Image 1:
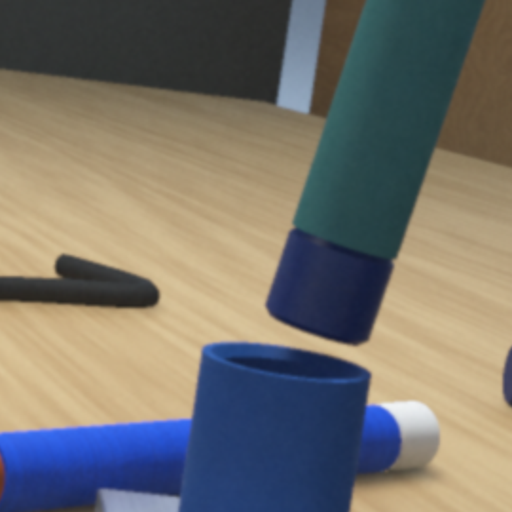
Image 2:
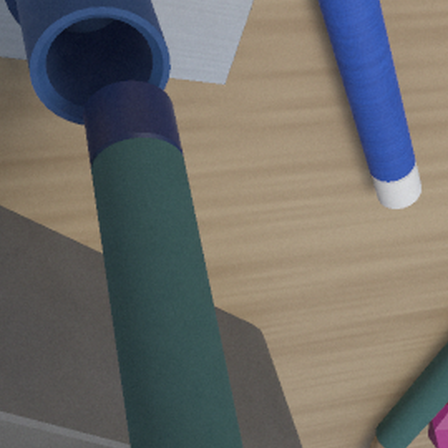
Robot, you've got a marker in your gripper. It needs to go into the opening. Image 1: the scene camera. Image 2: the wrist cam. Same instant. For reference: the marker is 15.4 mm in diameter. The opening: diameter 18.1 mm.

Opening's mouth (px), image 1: (286, 361)
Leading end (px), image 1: (314, 329)
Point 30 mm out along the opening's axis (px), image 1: (319, 145)
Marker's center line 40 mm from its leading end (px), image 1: (407, 55)
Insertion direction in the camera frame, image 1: [-0.14, 0.98, 0.13]
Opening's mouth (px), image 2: (101, 70)
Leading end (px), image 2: (128, 109)
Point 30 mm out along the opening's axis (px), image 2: (134, 192)
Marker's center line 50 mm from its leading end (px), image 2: (173, 368)
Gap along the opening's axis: 4.1 mm
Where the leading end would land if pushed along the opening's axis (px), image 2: (124, 94)
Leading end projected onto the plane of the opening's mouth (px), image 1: (310, 357)

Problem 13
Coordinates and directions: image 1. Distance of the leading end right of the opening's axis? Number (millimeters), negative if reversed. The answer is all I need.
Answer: 3.1

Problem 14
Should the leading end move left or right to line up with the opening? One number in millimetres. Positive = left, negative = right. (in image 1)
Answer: 3.1

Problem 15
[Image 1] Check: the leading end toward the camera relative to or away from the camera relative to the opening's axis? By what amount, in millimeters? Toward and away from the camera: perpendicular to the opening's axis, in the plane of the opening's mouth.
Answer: Away, 5.4 mm

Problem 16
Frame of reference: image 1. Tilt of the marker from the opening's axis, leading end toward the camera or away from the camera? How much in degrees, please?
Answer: Toward, 1.5°

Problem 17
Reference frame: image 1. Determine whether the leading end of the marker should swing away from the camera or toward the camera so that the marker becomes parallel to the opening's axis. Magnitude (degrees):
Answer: Away, 1.5°

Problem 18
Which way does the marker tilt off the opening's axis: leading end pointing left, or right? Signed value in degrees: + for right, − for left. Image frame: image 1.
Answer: -9.9

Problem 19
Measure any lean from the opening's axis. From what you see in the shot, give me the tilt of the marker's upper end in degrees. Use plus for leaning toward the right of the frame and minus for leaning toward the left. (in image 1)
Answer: 9.9°

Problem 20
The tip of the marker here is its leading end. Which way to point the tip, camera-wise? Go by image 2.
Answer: Away from the camera.

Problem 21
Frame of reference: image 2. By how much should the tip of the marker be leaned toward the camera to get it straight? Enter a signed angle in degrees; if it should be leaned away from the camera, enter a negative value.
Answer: -8.9°

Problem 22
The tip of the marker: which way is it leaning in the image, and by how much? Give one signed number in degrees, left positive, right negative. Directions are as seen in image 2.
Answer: -4.5°
